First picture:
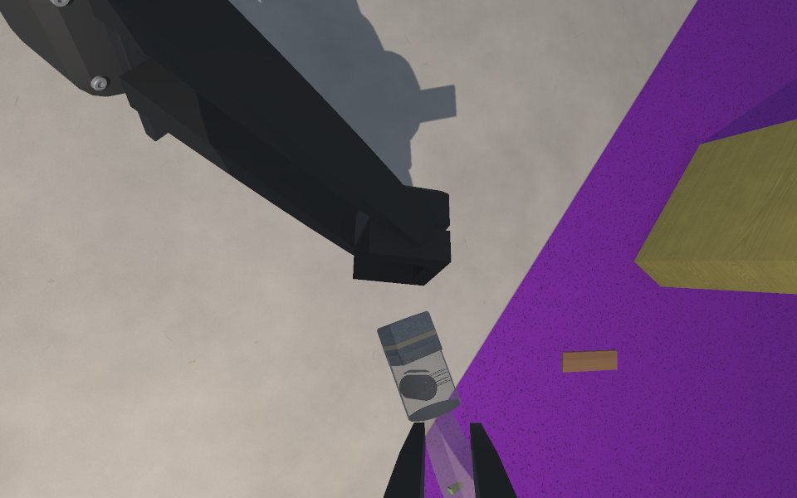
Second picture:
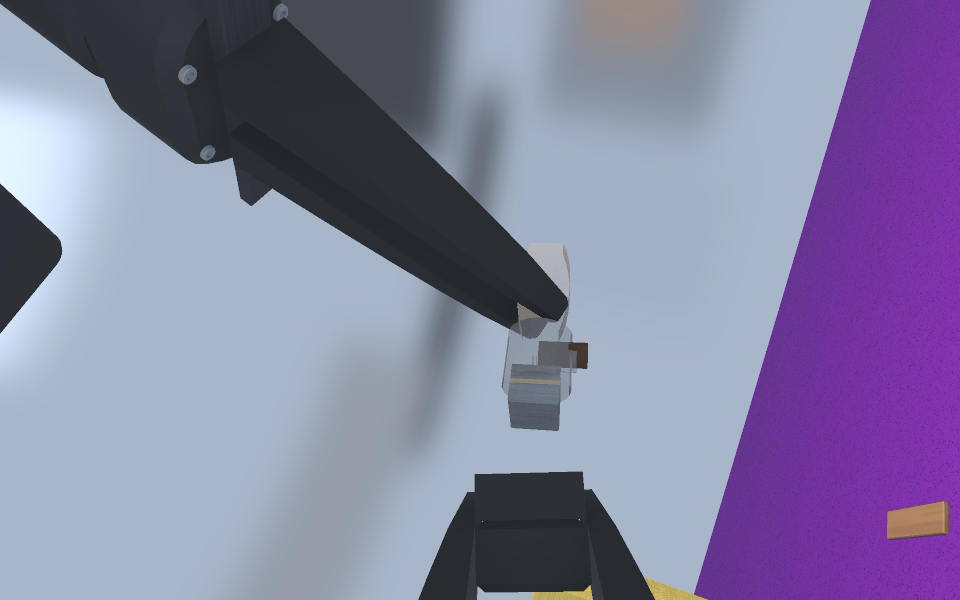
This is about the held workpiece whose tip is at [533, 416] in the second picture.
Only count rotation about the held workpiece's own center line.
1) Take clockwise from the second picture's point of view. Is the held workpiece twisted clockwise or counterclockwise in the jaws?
Counterclockwise
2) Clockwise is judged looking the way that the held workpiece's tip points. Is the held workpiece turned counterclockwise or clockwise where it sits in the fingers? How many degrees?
26 degrees clockwise
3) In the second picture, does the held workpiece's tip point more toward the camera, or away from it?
Toward
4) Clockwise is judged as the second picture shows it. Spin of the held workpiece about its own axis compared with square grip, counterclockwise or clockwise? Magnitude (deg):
26 degrees counterclockwise
